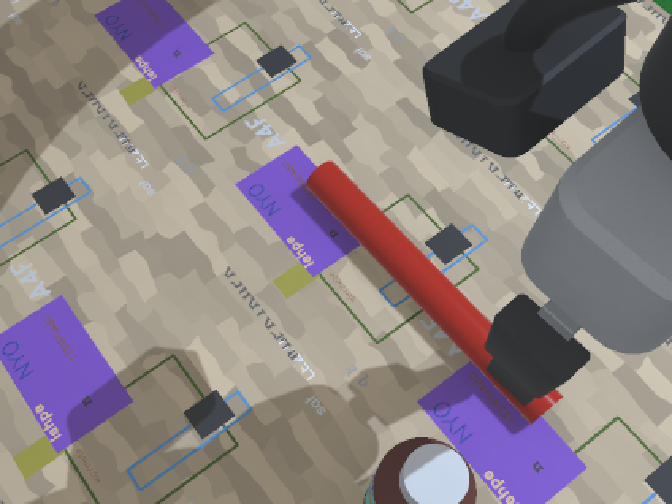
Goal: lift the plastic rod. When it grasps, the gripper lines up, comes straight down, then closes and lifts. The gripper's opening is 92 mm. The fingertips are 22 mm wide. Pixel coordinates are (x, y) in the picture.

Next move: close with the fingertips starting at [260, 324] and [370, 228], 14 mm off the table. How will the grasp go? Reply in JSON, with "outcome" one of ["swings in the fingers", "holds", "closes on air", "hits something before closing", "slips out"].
{"outcome": "hits something before closing"}
